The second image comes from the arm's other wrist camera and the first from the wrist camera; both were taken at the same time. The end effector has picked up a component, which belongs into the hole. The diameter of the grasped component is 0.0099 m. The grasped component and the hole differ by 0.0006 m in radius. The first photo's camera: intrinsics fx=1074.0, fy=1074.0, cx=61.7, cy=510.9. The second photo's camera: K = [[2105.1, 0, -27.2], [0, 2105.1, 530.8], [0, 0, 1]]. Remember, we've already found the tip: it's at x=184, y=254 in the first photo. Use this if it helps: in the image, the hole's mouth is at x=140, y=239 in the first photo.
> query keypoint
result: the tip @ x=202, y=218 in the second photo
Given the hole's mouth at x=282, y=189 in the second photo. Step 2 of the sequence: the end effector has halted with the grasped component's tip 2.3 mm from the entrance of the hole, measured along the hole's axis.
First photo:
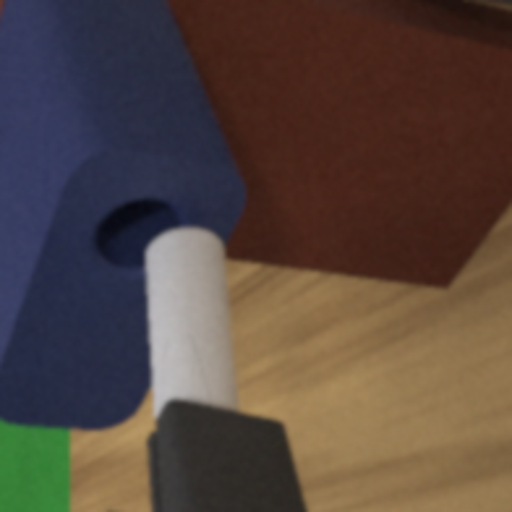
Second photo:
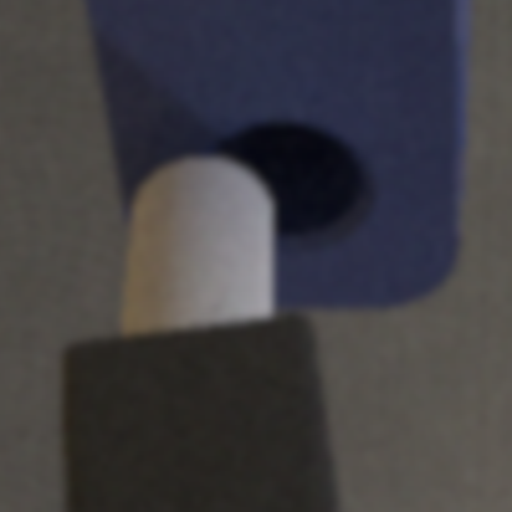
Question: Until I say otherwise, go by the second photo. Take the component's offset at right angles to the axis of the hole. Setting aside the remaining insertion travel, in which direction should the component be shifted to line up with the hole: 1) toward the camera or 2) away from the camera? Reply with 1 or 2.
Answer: 1

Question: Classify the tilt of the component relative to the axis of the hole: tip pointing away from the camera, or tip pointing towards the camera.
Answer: away

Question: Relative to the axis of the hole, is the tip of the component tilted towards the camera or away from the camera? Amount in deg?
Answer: 12° away

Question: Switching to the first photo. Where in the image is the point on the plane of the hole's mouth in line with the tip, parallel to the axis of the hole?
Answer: x=180, y=242

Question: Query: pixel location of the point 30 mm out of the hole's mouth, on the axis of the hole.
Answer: x=196, y=417

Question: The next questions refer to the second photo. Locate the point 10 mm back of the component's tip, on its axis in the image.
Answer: x=198, y=298

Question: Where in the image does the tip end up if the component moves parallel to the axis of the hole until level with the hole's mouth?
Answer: x=205, y=195

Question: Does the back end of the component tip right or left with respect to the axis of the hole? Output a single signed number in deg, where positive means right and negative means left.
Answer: +4

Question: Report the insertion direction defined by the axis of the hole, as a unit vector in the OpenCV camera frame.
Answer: [0.17, -0.79, 0.59]

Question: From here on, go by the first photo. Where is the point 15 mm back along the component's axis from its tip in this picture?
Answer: x=192, y=352

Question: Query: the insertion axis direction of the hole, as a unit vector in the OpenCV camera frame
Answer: [-0.17, -0.80, 0.57]

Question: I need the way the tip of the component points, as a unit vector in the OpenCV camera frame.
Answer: [-0.01, -0.90, 0.44]
